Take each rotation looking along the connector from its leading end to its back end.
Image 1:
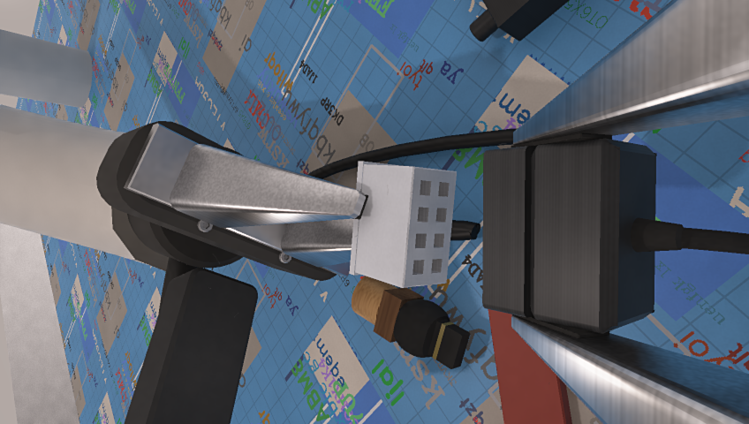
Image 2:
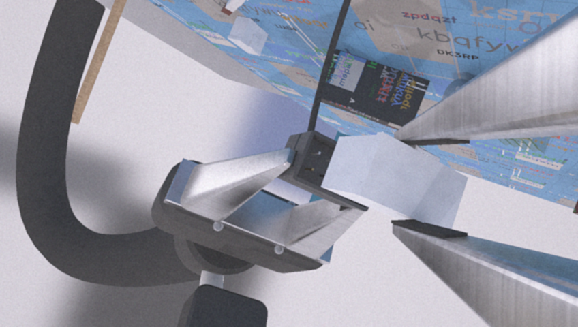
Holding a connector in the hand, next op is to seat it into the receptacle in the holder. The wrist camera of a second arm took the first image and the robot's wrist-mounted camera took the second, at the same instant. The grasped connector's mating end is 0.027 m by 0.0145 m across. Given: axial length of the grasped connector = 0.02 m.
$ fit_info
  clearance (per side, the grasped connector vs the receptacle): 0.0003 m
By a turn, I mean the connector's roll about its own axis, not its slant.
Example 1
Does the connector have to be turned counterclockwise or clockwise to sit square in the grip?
Clockwise
